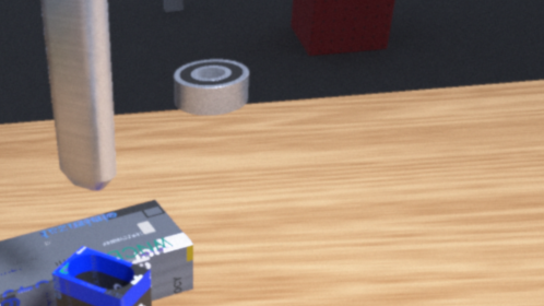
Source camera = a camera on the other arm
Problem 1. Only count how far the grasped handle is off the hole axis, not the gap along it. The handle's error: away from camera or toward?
Away from the camera.
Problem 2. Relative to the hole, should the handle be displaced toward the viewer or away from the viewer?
Toward the viewer
